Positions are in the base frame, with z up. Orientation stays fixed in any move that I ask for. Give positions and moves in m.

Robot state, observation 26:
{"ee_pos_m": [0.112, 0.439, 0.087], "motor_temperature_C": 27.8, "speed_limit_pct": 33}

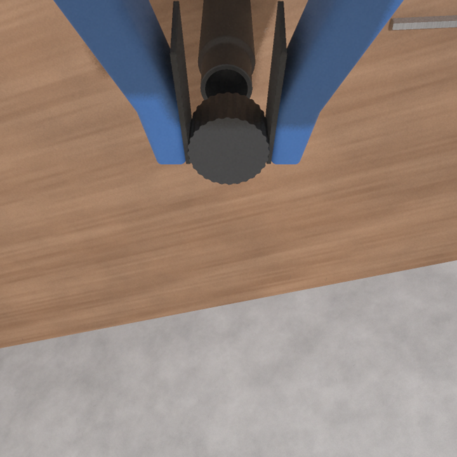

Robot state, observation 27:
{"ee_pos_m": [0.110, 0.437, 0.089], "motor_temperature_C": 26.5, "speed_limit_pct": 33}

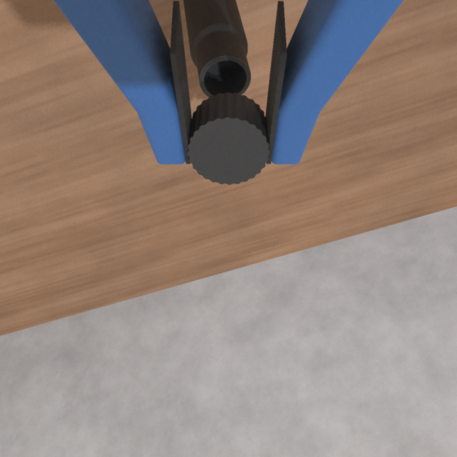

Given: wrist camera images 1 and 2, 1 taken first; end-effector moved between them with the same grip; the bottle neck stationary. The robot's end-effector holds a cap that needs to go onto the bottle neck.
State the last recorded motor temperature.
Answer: 26.5 C

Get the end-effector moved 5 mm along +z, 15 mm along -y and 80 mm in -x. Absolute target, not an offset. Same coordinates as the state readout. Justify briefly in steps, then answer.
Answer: Now at [0.110, 0.437, 0.089]
Move by [-0.080, -0.015, 0.005]
x: 0.110 - 0.080 = 0.030
y: 0.437 - 0.015 = 0.422
z: 0.089 + 0.005 = 0.094
=> [0.030, 0.422, 0.094]

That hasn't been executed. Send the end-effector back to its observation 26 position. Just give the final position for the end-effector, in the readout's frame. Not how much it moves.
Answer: [0.112, 0.439, 0.087]
